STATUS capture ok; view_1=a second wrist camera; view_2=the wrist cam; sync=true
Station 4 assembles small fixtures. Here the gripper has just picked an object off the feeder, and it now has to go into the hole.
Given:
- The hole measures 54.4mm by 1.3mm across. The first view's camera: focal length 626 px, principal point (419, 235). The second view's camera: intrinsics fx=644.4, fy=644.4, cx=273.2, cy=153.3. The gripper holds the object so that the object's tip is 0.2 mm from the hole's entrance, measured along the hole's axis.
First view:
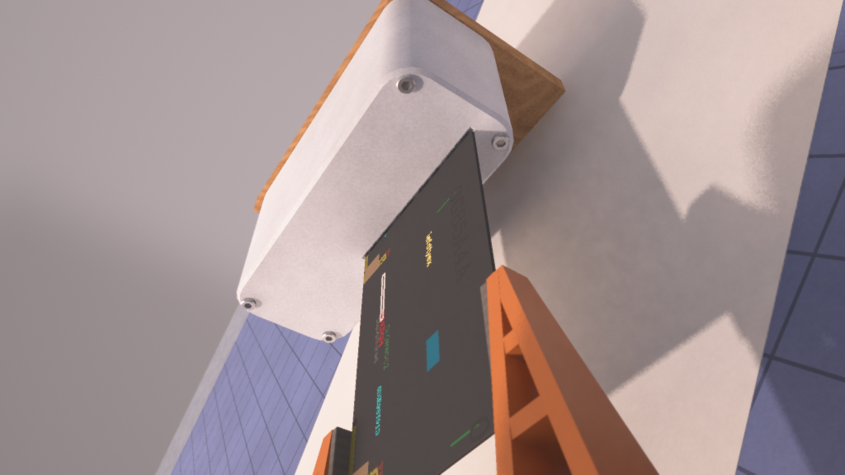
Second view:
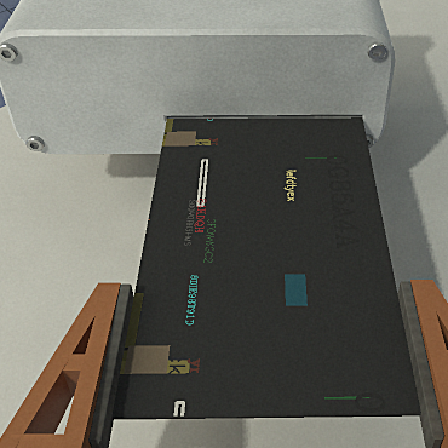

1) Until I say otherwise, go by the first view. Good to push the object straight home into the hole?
Yes. It's lined up and straight, so push it straight in.
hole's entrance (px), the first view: (414, 199)
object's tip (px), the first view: (415, 199)
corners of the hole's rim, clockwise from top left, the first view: (468, 131), (472, 134), (369, 257), (365, 255)
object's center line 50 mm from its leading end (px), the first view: (417, 334)
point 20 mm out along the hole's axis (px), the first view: (415, 245)
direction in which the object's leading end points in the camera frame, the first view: [-0.01, -0.65, 0.76]
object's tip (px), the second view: (264, 119)
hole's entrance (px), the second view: (264, 118)
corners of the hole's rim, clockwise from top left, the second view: (169, 117), (359, 116), (358, 119), (170, 120)
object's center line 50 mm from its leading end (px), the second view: (265, 258)
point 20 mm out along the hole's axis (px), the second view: (265, 166)
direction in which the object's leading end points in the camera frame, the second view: [-0.01, -0.65, 0.76]
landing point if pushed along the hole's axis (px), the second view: (264, 118)
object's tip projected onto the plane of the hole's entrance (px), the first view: (415, 199)
